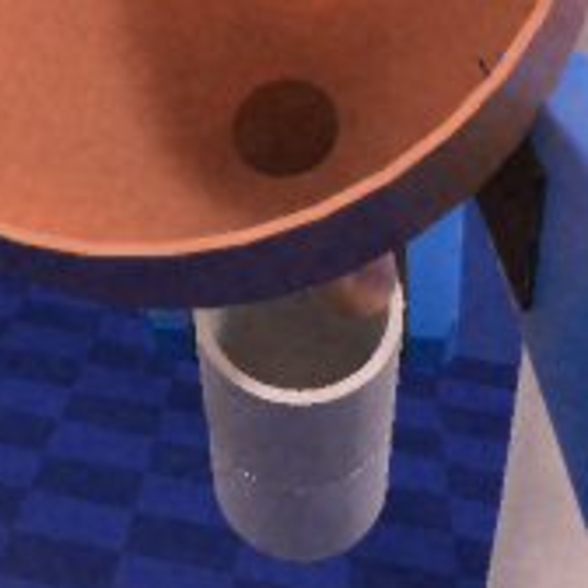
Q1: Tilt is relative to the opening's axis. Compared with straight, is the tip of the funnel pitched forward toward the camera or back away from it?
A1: The tip is pitched back away from the camera.
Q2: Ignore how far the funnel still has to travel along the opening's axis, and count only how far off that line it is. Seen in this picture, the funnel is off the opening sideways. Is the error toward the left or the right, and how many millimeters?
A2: Toward the right, 5 mm
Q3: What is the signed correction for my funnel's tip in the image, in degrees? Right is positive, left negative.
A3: -10°
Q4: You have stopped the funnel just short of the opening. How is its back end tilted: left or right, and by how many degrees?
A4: Left, 10°
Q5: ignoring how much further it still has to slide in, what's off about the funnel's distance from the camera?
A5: it's too far
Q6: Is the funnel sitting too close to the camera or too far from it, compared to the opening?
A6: Too far
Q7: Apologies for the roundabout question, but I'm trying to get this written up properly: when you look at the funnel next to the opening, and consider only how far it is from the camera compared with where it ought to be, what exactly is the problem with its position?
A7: It's too far from the camera
